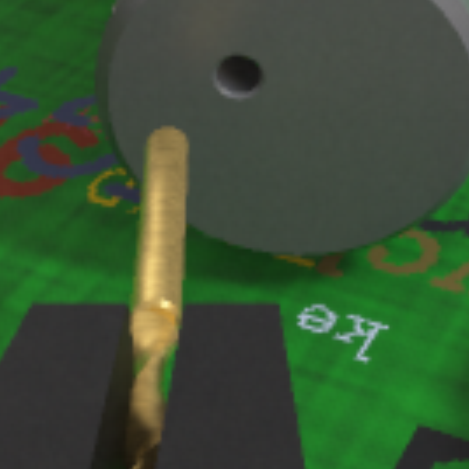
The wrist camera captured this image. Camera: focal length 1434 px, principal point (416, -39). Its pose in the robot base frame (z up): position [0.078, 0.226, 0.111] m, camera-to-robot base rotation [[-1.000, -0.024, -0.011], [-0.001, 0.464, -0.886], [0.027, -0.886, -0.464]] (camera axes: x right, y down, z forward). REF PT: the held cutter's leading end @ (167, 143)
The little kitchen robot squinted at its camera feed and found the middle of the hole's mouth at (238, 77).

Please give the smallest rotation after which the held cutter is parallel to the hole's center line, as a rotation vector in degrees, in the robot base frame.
[-5, 0, -7]
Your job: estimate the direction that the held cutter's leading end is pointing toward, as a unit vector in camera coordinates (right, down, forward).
[-0.12, -0.39, 0.91]
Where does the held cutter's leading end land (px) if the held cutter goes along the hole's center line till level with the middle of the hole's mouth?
(178, 101)
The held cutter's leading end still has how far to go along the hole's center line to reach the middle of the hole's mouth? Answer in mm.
7.7 mm
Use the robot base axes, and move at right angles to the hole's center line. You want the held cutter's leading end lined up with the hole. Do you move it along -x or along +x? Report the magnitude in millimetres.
-x, 6.4 mm
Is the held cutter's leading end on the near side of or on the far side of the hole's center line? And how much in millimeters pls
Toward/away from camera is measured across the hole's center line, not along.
far side, 4.6 mm
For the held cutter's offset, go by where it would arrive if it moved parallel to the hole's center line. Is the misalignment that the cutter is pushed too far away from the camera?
Yes
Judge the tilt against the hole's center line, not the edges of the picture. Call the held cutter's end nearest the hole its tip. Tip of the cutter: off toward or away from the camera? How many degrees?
Away, 6.2°
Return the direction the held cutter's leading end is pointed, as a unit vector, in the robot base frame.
[0.12, -0.99, -0.08]
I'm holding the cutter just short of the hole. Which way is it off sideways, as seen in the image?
Left.
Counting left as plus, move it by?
-5.4 mm
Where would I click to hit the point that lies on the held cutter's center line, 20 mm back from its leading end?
(159, 258)
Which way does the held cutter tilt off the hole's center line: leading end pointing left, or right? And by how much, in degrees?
left, 5.8°
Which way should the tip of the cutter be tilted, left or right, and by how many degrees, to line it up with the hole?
Right, 5.8 degrees
